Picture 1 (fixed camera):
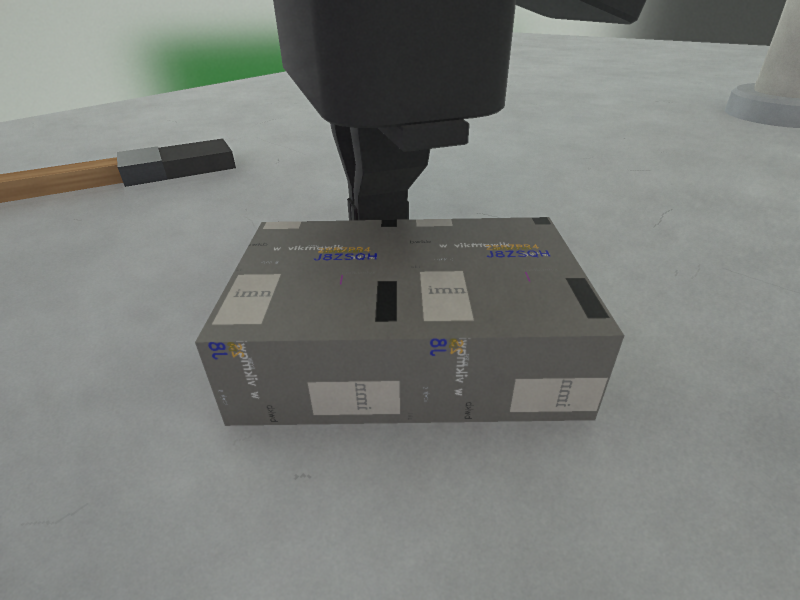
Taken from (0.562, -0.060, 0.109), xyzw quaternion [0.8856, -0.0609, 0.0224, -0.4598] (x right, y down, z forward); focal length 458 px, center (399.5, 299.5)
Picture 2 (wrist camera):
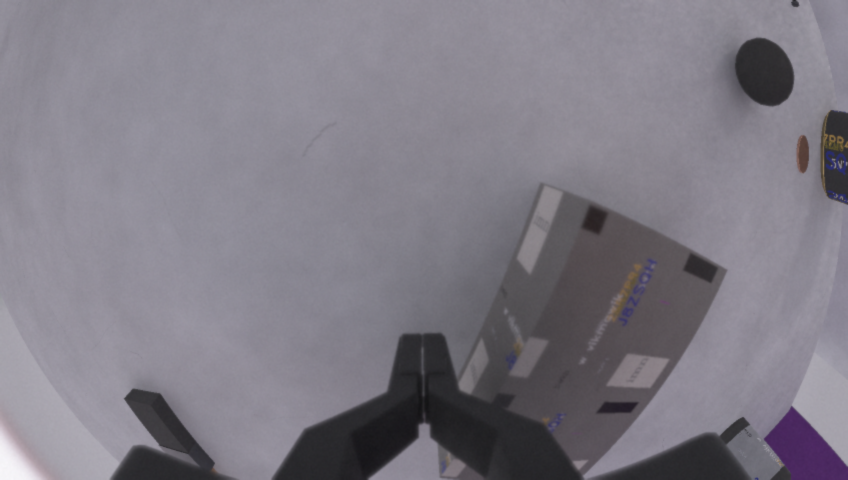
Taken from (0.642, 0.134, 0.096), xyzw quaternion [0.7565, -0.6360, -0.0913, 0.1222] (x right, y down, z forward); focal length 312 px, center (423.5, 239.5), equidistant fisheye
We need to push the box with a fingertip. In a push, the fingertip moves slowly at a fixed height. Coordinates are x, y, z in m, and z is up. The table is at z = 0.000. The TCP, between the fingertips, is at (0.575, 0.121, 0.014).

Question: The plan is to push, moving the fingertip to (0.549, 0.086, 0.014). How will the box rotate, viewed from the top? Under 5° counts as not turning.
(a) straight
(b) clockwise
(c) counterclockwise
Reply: c

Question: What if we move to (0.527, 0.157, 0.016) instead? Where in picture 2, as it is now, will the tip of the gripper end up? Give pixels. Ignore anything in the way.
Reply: (317, 430)

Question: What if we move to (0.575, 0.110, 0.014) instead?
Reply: (452, 364)

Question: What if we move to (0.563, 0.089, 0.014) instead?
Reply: (501, 392)
